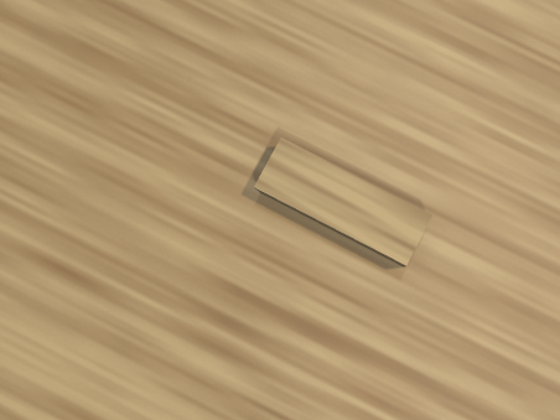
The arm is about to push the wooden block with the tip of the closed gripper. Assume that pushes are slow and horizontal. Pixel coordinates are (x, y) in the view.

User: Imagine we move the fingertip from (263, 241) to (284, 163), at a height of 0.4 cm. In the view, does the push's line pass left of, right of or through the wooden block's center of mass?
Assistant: Left of it

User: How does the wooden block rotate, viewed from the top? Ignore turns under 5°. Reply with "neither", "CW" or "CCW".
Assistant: CW
